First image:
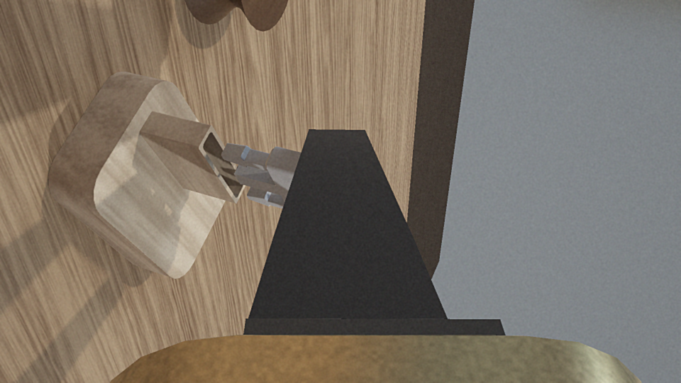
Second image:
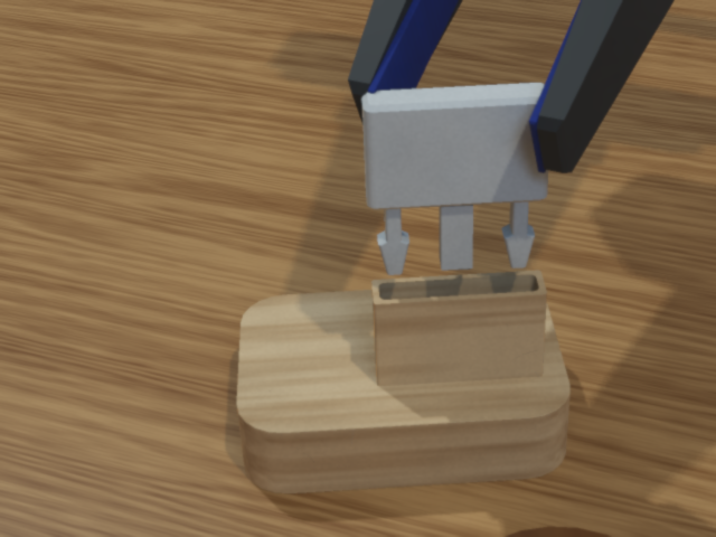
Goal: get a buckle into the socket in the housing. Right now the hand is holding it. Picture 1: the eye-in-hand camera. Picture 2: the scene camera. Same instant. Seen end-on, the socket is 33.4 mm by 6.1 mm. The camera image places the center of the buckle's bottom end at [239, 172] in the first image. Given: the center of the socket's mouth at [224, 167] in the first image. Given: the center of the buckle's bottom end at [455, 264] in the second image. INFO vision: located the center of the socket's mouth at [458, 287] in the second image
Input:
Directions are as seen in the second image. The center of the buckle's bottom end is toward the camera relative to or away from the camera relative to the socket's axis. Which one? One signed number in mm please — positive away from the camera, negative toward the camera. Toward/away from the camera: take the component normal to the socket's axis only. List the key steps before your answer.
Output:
The second image: leading end at [455, 264], socket at [458, 287]
The first image: leading end at [239, 172], socket at [224, 167]
Let g be the gap along the axis, d the offset away from the second image's camera, and s the offset to the right in the second image
s ≈ -0.6 mm
In the second image it looks 4.6 mm out along the axis: 0.82 g + 0.58 d = 4.6
In the first image it looks 4.9 mm out along the axis: 0.87 g - 0.25 d - 0.42 s = 4.9
Solving: g = 5.4 mm, d = 0.3 mm
Final answer: +0.3
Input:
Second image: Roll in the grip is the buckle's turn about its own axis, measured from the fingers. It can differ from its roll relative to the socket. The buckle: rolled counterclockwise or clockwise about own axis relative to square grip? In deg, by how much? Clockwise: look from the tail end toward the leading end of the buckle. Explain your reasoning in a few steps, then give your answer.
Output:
Across its leading end, its midline runs from [386, 268] to [524, 261]
Square in the fingers, that would run from [392, 249] to [521, 280]
So it's rolled about 29° counterclockwise
Final answer: counterclockwise, 29 degrees
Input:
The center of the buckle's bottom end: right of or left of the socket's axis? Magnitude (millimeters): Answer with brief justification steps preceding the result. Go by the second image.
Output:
Leading end at [455, 264], socket at [458, 287]
Gap along the axis ≈ 5.4 mm
Pushed straight in, it lands at [455, 286]
Its miss has a component of 2.8 px left
Scale that way ≈ 4.78 px/mm
Offset = 2.8 / 4.78 = 0.6 mm
Final answer: left, 0.6 mm
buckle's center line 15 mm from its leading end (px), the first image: [279, 183]
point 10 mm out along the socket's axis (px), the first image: [251, 174]
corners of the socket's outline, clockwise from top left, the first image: [211, 130], [244, 184], [236, 199], [201, 146]
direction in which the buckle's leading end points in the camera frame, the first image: [-0.91, -0.24, 0.33]
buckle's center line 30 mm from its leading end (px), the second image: [456, 137]
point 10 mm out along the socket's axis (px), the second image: [458, 247]
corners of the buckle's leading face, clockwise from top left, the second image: [385, 262], [523, 254], [526, 267], [387, 275]
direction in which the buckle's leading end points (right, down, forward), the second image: [0.03, 0.82, 0.57]
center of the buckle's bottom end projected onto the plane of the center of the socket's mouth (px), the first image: [224, 168]
